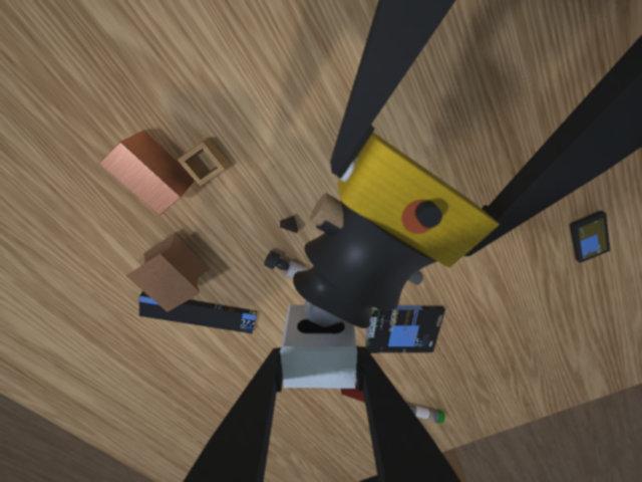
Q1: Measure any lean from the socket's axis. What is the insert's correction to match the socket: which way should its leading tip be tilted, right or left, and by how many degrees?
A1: Right, 33 degrees
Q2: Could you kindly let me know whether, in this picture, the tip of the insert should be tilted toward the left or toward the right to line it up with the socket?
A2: The tip should be tilted toward the right.
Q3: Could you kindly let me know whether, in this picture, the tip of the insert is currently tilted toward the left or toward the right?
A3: The tip is tilted toward the left.
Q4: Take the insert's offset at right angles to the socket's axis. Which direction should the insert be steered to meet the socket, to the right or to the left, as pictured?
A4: It should be steered to the right.
